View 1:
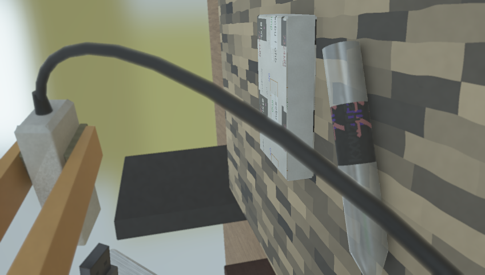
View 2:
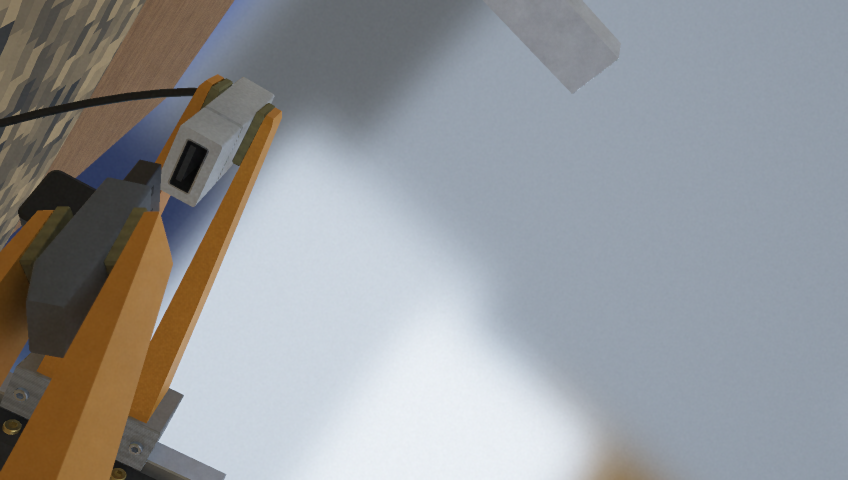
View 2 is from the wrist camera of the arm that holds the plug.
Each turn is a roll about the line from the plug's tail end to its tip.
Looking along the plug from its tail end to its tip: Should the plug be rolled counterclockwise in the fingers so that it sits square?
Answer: yes
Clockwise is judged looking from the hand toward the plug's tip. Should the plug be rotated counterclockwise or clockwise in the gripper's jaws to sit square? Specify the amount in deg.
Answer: 13° counterclockwise
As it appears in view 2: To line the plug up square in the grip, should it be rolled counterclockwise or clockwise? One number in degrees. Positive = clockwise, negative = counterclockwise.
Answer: -13
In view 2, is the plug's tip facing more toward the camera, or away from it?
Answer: away
